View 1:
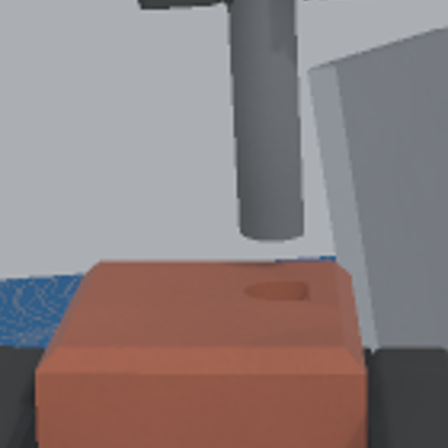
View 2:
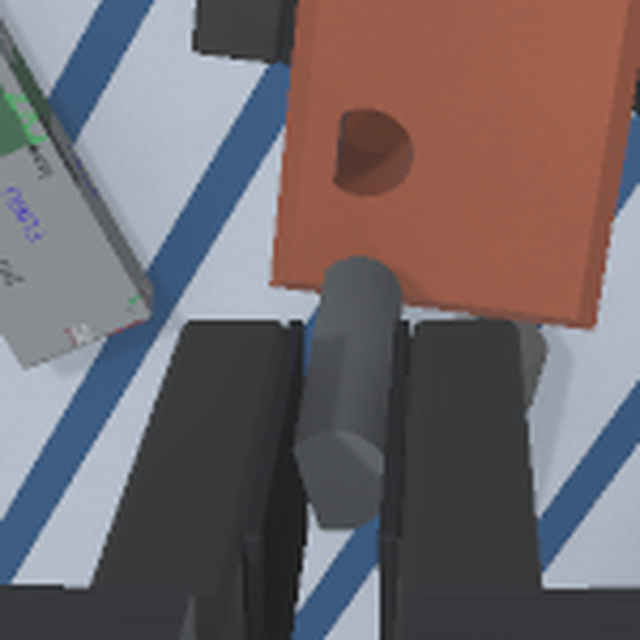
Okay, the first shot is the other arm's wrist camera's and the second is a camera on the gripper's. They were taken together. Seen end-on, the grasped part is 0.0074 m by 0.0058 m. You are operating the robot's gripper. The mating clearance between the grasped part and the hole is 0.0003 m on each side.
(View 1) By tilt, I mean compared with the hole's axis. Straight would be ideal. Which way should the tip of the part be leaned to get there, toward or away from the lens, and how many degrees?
Toward the lens, 9°

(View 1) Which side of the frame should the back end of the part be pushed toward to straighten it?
Right

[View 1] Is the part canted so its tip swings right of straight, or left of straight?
Right

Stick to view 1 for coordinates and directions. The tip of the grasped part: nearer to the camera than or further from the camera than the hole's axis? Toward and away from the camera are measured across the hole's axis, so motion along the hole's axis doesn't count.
Further

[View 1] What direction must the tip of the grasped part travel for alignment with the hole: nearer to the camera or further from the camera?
Nearer

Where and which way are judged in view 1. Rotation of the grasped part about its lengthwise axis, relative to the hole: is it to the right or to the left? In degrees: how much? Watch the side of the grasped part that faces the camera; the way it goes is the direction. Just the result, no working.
23 deg right
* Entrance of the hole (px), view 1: [284, 290]
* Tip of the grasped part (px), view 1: [274, 228]
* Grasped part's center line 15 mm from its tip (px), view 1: [268, 91]
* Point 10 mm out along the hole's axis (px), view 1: [284, 191]
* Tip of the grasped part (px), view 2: [359, 298]
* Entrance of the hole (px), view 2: [365, 152]
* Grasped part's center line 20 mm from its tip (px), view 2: [348, 380]
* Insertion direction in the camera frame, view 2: [0.06, -0.35, 0.93]
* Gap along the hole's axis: 3.8 mm
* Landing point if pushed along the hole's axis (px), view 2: [363, 278]
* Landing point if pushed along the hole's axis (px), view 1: [274, 263]
